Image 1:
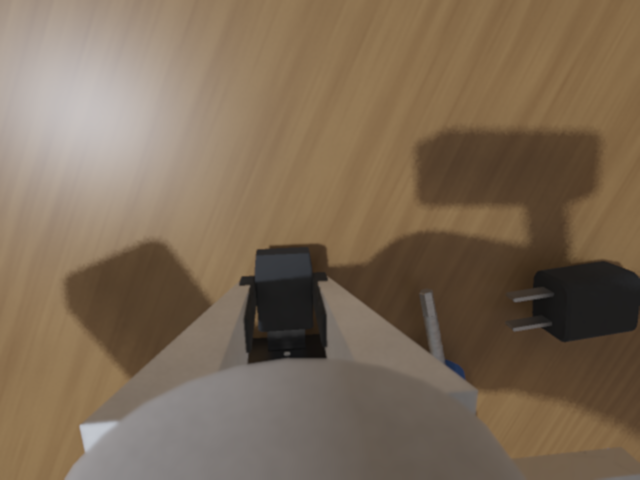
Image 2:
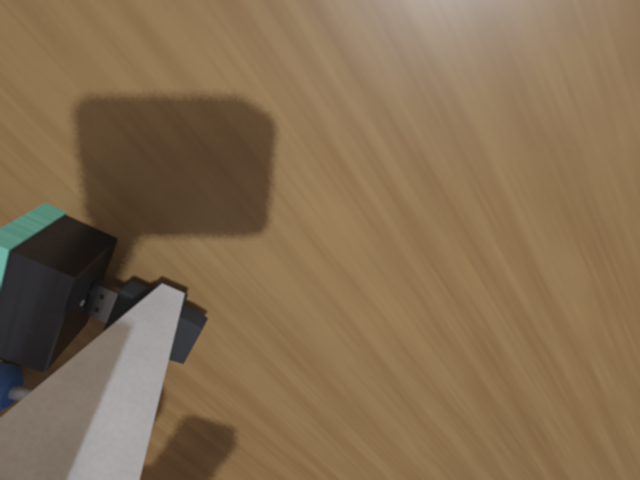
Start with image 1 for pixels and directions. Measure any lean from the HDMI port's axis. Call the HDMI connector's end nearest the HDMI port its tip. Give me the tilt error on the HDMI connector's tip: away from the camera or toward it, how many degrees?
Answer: Away from the camera, 3°
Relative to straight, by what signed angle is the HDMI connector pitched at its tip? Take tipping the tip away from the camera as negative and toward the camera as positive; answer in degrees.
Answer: -3°
